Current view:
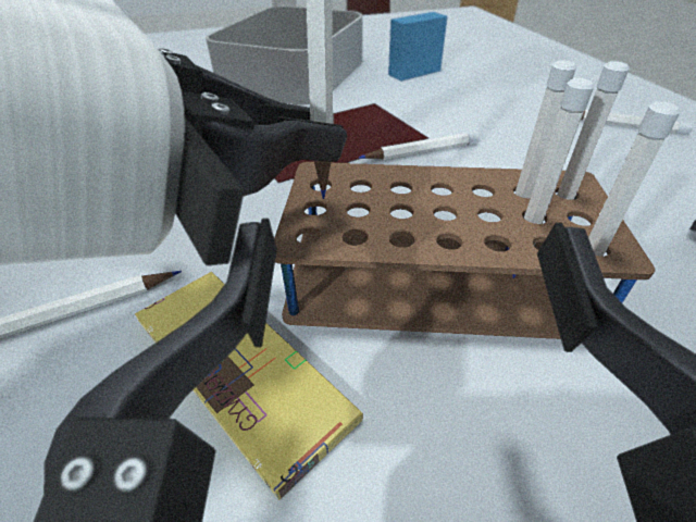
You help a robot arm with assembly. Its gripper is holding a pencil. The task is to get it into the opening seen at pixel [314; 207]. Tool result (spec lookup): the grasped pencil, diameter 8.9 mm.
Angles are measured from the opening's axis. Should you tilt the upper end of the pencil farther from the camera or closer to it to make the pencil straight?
closer
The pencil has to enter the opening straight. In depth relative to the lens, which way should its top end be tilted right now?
Toward the lens
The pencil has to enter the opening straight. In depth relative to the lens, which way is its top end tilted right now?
Away from the lens
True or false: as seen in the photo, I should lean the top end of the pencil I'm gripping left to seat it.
True
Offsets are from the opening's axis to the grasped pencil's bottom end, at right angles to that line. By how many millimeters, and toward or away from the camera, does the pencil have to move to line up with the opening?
7.0 mm away from the camera.
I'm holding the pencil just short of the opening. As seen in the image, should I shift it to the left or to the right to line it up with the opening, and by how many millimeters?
To the left, 4.0 mm
